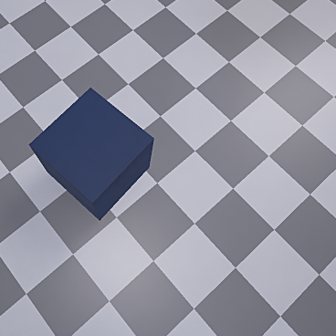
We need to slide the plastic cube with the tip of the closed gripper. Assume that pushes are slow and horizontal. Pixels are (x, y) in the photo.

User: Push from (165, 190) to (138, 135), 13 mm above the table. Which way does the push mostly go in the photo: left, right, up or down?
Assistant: up

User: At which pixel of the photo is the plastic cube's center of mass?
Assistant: (95, 157)

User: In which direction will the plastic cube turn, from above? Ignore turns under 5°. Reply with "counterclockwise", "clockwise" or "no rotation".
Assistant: counterclockwise
